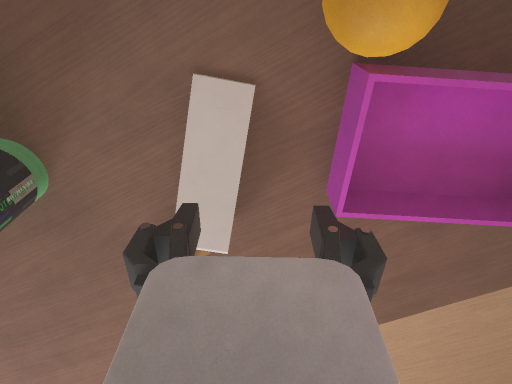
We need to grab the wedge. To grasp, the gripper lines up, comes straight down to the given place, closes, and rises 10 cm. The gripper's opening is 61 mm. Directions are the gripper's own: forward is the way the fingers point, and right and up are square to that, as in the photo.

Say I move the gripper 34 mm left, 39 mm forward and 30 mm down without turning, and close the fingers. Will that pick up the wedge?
No

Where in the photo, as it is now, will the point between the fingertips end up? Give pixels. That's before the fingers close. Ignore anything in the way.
[206, 219]

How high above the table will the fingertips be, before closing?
44 mm
